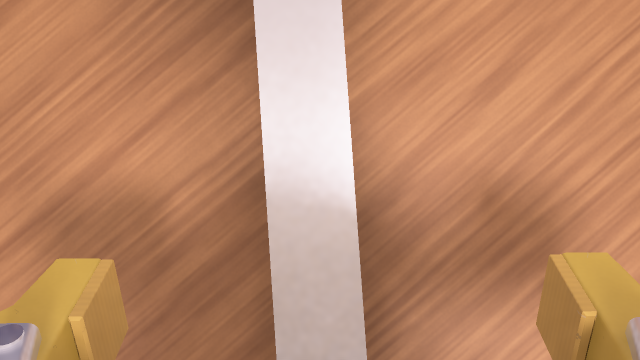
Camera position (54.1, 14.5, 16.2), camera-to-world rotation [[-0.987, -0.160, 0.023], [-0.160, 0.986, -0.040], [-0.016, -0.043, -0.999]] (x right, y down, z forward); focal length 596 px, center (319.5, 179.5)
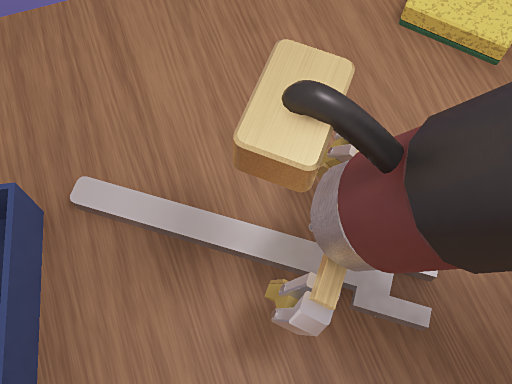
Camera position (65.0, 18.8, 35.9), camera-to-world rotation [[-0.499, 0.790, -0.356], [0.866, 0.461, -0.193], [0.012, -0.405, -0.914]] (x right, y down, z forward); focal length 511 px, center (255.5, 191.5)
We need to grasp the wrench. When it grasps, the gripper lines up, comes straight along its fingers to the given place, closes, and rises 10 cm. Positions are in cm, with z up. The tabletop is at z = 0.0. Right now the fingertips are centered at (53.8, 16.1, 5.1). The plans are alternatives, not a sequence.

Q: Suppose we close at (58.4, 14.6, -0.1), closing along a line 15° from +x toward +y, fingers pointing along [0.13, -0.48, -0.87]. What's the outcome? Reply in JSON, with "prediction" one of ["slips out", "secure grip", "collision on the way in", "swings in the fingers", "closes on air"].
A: {"prediction": "collision on the way in"}

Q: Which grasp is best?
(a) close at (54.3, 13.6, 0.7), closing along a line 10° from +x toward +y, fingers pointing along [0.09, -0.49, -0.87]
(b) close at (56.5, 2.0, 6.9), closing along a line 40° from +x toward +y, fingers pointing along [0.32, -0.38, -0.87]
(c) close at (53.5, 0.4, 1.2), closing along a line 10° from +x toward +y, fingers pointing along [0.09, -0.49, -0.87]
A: (a)

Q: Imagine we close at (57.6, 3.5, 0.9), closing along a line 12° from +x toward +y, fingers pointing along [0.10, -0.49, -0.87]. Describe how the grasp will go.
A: It swings in the fingers, since they grip too far from its center of mass.

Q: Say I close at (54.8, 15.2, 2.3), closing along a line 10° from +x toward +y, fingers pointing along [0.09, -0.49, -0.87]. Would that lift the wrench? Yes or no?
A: No

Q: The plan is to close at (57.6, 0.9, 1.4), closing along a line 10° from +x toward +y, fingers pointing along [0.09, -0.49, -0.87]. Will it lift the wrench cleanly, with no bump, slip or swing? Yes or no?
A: No
